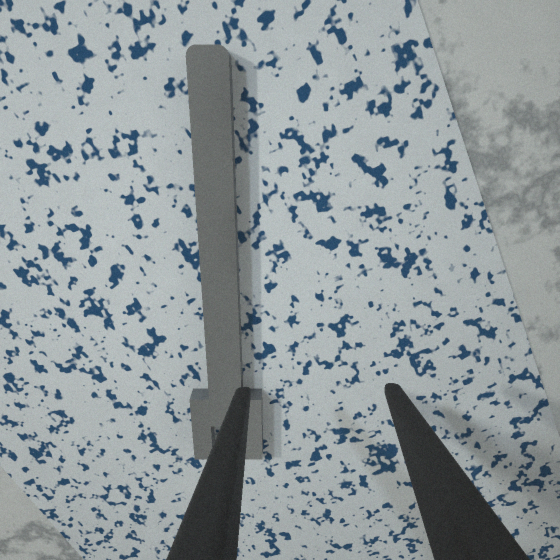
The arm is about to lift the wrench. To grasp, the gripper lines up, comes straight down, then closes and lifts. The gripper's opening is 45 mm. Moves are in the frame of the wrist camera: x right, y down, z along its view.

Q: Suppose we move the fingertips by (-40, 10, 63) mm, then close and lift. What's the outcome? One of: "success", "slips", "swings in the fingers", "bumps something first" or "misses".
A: success
